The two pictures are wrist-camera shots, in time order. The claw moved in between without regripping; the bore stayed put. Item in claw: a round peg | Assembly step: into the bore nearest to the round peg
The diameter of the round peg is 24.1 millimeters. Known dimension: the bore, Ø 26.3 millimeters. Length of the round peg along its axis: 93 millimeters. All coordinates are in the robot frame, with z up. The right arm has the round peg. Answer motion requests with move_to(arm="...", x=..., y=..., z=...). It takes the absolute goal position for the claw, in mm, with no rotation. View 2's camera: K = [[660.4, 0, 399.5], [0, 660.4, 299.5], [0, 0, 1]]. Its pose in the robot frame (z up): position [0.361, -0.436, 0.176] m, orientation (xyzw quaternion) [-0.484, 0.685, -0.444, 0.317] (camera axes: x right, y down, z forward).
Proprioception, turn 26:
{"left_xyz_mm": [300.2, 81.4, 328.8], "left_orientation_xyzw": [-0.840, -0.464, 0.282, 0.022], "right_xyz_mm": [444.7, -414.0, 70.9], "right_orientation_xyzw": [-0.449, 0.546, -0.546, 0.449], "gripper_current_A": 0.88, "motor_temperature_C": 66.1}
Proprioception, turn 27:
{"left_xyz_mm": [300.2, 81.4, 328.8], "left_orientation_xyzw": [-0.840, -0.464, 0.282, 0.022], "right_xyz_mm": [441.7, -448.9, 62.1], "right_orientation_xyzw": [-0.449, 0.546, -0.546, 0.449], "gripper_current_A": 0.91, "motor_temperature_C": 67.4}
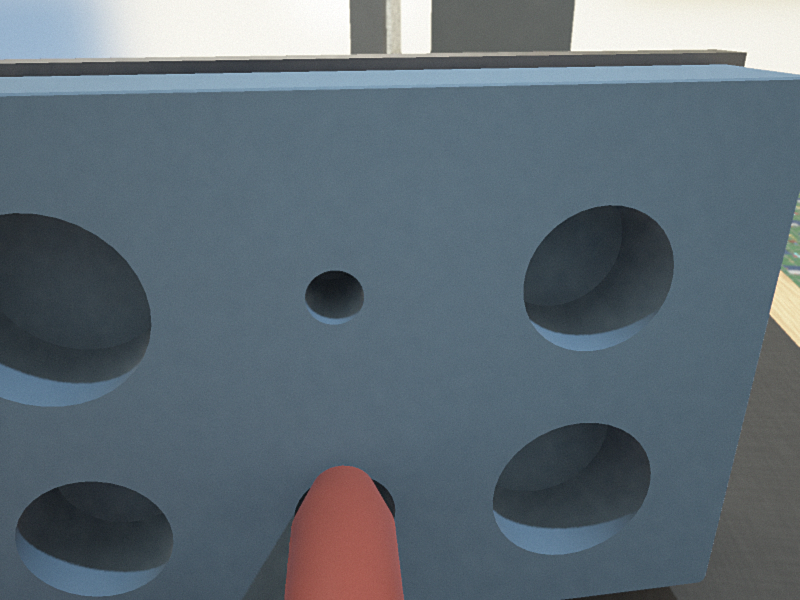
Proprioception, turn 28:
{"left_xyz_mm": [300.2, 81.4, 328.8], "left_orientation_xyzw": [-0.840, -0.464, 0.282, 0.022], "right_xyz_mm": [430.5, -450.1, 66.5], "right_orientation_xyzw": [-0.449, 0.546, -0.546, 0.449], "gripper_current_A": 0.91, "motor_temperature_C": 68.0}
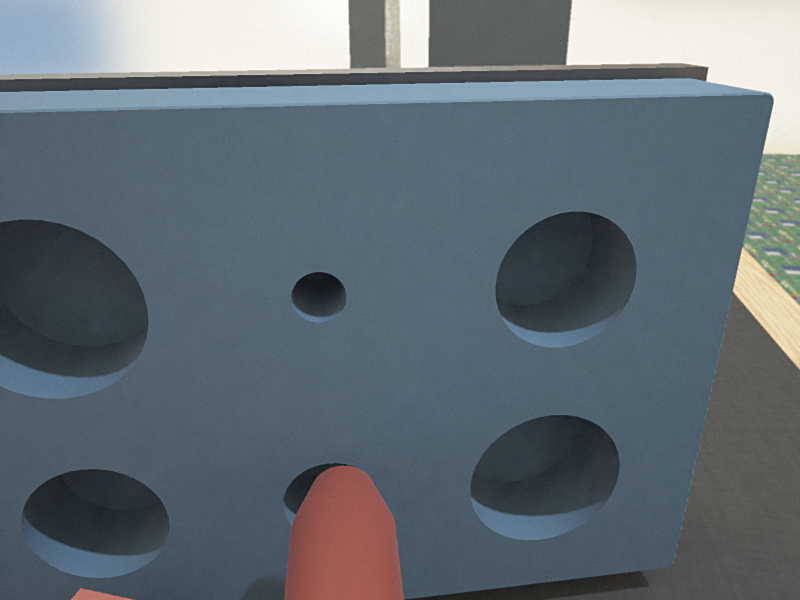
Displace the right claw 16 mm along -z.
move_to(arm="right", x=430.5, y=-450.1, z=50.5)
